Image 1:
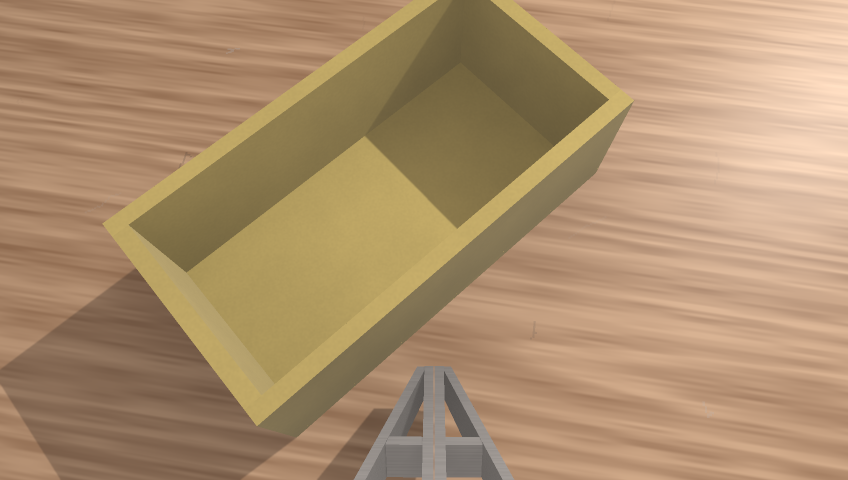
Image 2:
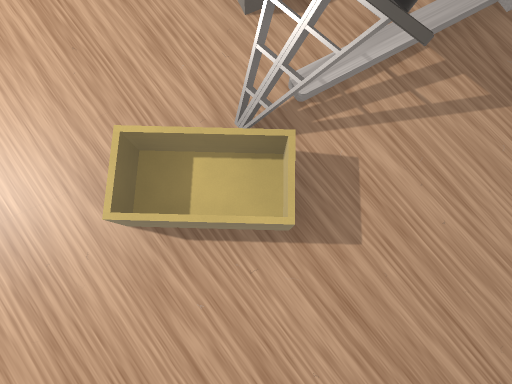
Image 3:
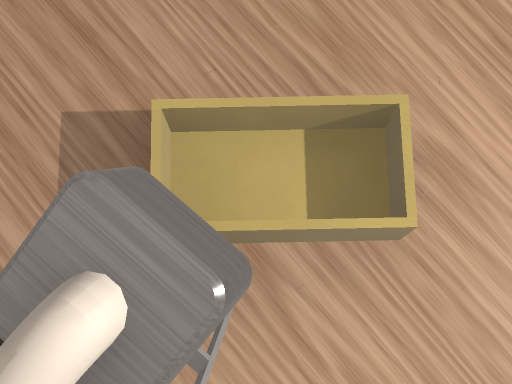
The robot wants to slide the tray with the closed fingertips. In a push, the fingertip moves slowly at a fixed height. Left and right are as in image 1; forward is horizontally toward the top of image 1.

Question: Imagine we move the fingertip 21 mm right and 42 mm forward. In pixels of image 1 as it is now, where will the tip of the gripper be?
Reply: (513, 217)

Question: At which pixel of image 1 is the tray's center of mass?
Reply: (384, 201)

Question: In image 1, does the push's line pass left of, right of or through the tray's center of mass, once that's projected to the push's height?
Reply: Right of it

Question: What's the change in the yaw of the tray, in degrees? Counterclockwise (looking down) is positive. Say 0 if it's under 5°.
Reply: 9

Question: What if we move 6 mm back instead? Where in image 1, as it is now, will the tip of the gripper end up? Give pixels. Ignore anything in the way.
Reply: (434, 408)

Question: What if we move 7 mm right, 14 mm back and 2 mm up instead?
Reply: (464, 440)
